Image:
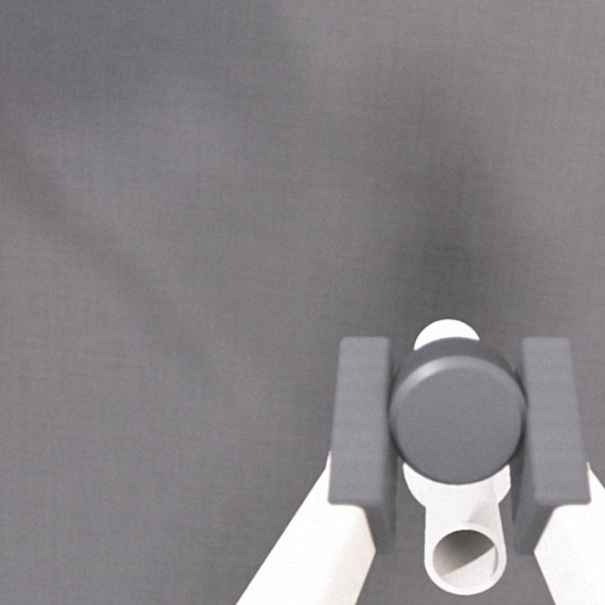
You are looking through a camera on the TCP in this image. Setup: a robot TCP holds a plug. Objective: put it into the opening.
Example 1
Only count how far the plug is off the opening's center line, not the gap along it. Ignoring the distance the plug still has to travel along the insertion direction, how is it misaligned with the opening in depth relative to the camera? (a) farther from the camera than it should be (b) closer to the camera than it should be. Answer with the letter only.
b
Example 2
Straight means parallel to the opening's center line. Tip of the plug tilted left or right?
Left
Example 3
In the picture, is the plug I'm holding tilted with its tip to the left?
Yes
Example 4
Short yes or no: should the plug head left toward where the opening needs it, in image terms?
No
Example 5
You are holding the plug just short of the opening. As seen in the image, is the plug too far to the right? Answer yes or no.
No
